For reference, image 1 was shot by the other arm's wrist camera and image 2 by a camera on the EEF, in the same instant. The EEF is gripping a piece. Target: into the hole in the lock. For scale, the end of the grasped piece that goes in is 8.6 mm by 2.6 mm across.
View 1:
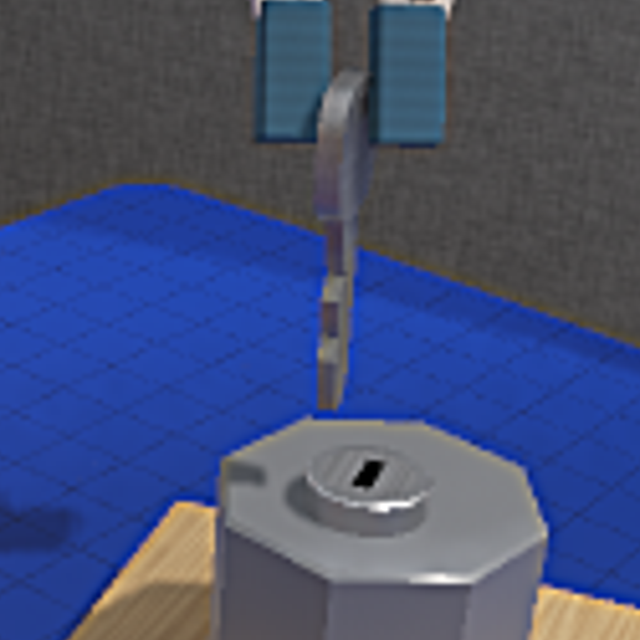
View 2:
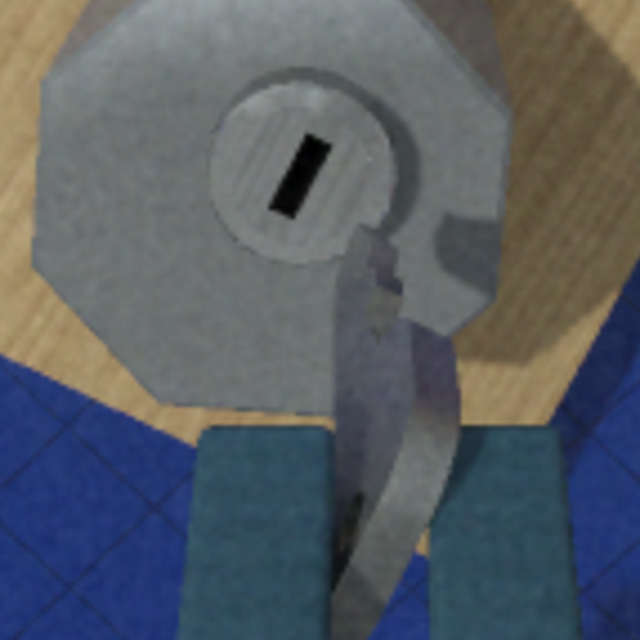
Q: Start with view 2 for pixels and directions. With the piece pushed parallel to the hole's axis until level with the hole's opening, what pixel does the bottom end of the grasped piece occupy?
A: (366, 196)
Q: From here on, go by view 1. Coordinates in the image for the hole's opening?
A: (368, 474)
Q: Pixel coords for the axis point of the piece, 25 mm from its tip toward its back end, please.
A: (340, 250)
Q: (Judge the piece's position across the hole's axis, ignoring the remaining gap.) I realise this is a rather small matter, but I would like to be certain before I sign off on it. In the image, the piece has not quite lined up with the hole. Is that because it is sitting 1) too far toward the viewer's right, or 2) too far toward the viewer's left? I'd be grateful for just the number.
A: 2
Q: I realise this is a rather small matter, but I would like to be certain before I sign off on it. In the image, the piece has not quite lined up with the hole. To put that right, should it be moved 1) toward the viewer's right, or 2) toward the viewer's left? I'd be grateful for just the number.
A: 1
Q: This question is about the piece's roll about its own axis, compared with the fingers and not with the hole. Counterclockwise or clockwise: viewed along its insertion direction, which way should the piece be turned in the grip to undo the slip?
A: It should be turned counterclockwise in the grip.
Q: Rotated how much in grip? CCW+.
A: -26°
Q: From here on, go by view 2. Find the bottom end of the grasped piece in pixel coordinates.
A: (365, 239)
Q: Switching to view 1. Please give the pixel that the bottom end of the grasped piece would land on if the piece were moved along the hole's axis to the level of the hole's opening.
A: (323, 467)
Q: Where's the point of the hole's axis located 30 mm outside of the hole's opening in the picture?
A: (389, 292)
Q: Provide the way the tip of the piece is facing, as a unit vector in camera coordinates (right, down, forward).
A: [-0.06, 0.83, 0.56]
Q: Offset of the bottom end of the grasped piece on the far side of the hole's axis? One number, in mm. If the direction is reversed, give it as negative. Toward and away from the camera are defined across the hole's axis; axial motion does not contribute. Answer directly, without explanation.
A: 0.5
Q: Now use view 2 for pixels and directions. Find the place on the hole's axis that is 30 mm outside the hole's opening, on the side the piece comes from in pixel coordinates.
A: (284, 310)
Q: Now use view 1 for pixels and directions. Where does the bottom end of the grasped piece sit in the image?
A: (329, 406)
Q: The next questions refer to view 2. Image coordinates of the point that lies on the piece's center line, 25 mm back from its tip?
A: (370, 369)
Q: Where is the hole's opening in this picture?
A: (300, 176)
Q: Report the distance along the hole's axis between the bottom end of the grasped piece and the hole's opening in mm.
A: 10.5 mm
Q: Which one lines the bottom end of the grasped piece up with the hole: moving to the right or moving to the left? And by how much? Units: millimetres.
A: 6.9 mm left
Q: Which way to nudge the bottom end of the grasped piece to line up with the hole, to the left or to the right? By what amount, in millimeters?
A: 6.9 mm left
